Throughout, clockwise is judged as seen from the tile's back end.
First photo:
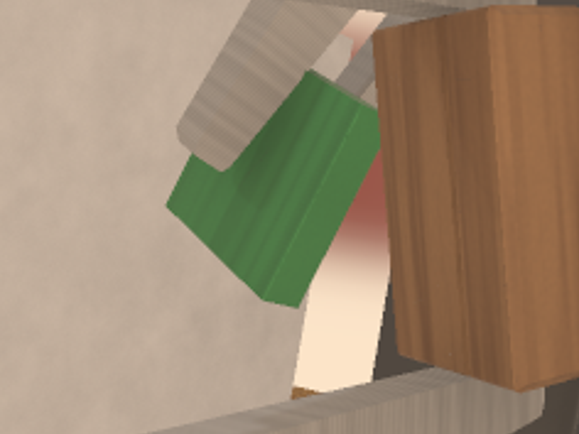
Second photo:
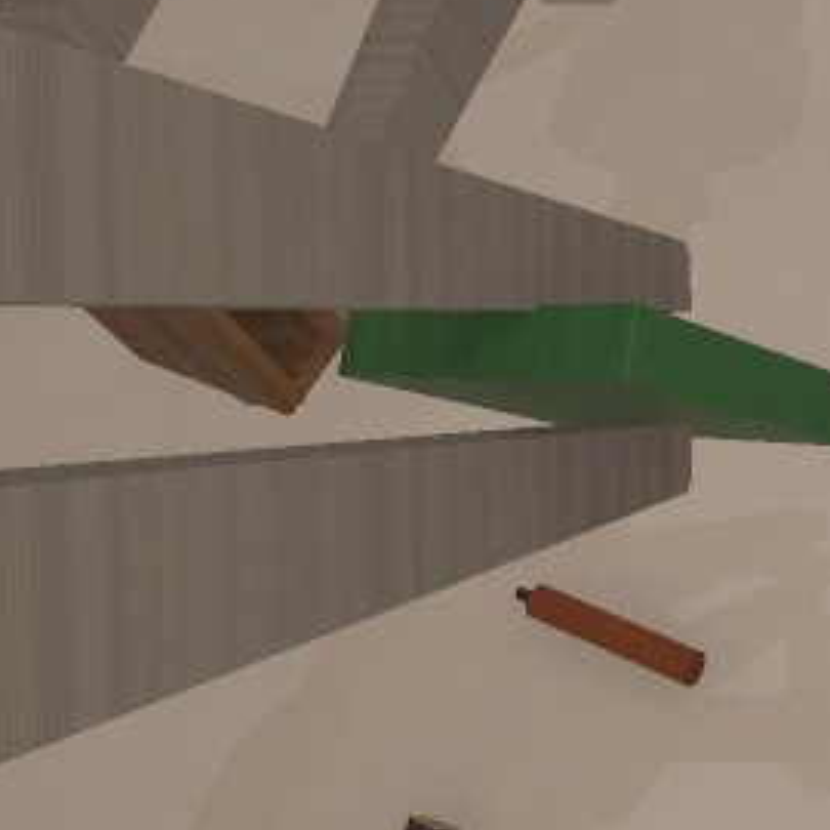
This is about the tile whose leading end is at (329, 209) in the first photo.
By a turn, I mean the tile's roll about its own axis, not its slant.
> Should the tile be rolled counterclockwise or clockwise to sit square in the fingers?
counterclockwise
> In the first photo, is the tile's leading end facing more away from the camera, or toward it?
toward
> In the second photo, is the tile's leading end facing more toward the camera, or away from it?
away
